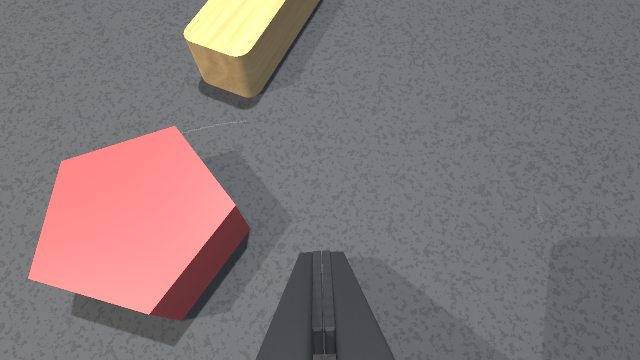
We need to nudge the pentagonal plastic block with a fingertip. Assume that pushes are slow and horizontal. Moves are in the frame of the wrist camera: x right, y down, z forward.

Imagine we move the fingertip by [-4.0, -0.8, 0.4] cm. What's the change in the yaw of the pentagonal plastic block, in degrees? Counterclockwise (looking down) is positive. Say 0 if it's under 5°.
0

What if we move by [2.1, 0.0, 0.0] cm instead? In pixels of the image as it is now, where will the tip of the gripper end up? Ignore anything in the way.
[400, 260]

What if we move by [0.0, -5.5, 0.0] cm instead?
[321, 53]

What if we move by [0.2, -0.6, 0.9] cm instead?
[329, 231]
